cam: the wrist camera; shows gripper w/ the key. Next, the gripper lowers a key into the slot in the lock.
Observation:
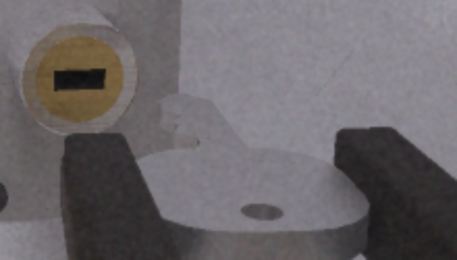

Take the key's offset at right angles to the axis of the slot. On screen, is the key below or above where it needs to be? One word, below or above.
above
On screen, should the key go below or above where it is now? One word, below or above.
below
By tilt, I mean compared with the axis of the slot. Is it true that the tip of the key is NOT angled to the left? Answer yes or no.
yes
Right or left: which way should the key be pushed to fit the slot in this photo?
It should be pushed to the left.
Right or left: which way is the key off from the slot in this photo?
It's off to the right.
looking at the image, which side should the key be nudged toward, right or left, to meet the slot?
left
